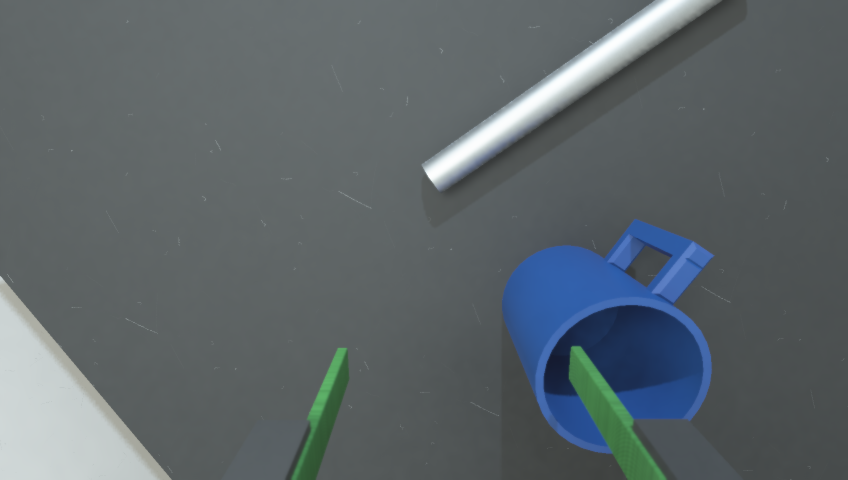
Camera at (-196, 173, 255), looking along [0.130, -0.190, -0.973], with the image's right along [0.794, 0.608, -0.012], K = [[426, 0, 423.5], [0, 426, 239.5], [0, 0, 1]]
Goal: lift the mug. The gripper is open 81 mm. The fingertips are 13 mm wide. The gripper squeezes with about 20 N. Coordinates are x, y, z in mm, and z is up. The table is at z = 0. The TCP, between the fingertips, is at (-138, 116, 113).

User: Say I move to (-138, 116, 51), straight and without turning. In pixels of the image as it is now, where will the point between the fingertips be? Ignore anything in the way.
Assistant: (450, 301)

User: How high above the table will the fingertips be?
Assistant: 51 mm

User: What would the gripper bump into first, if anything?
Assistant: The mug

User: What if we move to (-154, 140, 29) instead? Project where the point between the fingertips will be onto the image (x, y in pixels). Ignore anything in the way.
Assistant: (451, 237)
